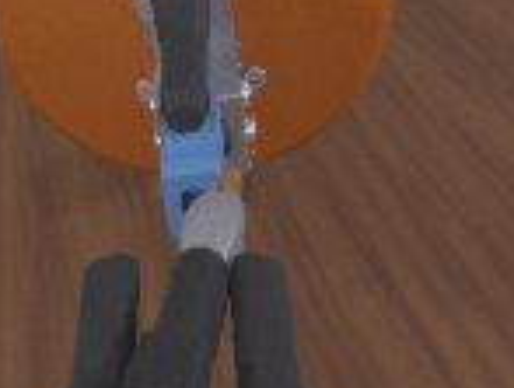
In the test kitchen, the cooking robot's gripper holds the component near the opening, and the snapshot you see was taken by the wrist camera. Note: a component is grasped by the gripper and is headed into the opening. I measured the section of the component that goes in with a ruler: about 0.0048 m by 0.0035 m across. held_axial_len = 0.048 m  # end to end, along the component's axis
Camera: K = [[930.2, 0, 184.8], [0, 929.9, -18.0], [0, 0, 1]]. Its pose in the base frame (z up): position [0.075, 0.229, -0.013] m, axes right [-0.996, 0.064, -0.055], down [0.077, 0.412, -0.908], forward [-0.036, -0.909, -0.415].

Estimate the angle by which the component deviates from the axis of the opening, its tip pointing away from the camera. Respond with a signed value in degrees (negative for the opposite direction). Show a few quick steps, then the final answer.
Tip at (229, 182)
30 mm back along its center line: (187, 332)
If it were straight, that would be at (242, 351)
The difference has a component of 16.7 px closer to the camera
At about 7.75 px/mm, that's 16.7 / 7.75 = 2.2 mm
Its rear end leans asin(2.2 / 30) = 4° that way, so its tip points farther from the camera
So: 4

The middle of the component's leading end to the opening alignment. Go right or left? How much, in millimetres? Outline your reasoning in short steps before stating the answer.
Tip at (229, 182), opening at (195, 204)
Gap along the axis ≈ 1.4 mm
Pushed straight in, it lands at (228, 176)
Its miss has a component of 34.6 px right
Scale that way ≈ 7.49 px/mm
Offset = 34.6 / 7.49 = 4.6 mm
So: Left, 4.6 mm

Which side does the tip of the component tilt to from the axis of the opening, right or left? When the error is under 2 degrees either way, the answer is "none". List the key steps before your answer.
Tip at (229, 182)
30 mm back along its center line: (187, 332)
If it were straight, that would be at (242, 351)
The difference has a component of 54.0 px left
At about 9.88 px/mm, that's 54.0 / 9.88 = 5.5 mm
Its rear end leans asin(5.5 / 30) = 11° that way, so its tip points right
So: Right

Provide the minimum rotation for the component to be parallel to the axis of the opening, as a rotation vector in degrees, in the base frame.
[-4, 0, 10]

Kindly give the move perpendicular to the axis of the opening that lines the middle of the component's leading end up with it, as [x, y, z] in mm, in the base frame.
[4.6, -0.1, -4.1]

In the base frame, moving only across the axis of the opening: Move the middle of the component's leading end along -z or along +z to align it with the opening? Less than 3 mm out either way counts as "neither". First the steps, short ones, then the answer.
Move right ≈ -4.6 mm, along [-1.00, 0.06, -0.01]
Move farther from the camera ≈ 4.1 mm, along [0.01, 0.05, -1.00]
z: -4.6 × -0.01 + 4.1 × -1.0 = -4.1 mm
So: -z

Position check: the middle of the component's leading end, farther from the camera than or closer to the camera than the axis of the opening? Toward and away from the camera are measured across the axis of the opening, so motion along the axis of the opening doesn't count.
Closer

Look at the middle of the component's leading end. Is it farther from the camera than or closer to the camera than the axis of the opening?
Closer

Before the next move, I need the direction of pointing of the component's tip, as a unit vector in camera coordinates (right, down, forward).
[0.19, -0.31, 0.93]
